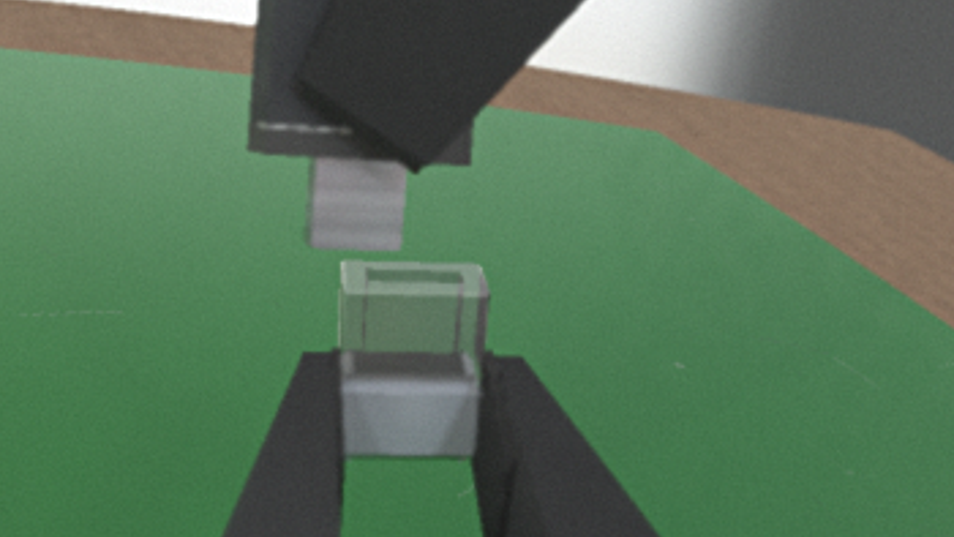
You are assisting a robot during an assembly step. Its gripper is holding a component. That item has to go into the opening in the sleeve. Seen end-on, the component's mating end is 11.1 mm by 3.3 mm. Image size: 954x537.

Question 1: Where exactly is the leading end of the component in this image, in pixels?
[352, 248]

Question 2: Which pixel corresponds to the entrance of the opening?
[414, 276]

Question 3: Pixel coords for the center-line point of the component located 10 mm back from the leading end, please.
[358, 164]

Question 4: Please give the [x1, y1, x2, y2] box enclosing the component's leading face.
[305, 245, 398, 251]

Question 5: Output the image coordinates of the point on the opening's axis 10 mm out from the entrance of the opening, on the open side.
[419, 198]

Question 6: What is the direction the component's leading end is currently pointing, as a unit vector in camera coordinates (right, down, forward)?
[-0.07, 0.99, 0.14]

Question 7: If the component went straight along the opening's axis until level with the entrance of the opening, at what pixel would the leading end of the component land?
[350, 276]

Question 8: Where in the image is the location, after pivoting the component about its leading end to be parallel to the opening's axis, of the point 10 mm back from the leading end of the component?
[355, 168]

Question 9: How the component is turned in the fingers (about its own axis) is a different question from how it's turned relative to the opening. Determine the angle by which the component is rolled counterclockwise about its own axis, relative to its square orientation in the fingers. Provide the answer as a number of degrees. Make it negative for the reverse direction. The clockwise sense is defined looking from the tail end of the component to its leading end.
14

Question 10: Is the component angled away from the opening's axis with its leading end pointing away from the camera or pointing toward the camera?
toward

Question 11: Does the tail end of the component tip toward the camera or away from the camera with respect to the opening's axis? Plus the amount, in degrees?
away, 16°

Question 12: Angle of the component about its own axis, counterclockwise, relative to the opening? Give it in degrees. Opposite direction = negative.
14

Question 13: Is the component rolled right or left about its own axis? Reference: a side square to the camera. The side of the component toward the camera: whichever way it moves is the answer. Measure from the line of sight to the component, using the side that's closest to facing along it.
right

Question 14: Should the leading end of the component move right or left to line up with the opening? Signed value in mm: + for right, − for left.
7.7

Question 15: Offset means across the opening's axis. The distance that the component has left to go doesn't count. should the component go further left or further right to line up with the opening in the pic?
further right

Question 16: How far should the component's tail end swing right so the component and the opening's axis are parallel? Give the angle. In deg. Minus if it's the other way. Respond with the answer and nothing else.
-1

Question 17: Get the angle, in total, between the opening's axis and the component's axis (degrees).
16°
